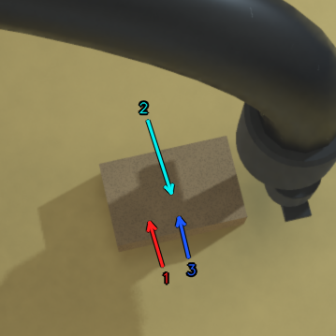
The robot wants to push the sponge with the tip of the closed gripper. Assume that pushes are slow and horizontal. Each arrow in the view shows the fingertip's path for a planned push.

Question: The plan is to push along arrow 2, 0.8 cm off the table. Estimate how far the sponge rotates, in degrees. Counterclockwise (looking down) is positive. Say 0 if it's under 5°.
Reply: 0
